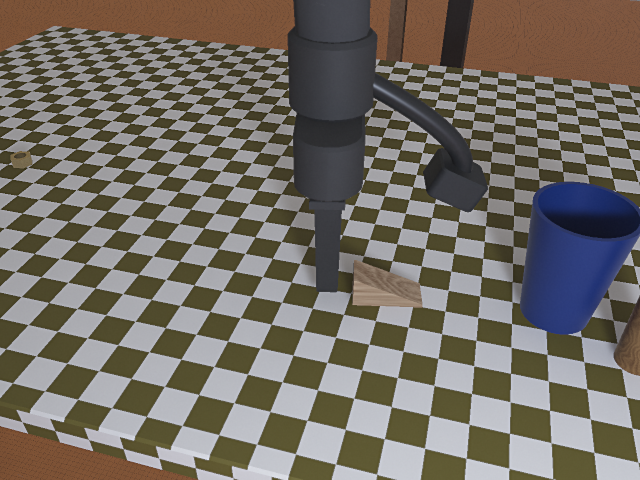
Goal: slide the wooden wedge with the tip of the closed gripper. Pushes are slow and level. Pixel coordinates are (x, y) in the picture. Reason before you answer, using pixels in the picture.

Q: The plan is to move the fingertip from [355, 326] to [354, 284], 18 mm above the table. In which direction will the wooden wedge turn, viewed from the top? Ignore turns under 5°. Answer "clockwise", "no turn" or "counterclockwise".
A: Center of mass: [378, 286]
Looking along the push, its line passes 19 mm left of the center of mass.
Pushing on the left turns it clockwise.
Answer: clockwise
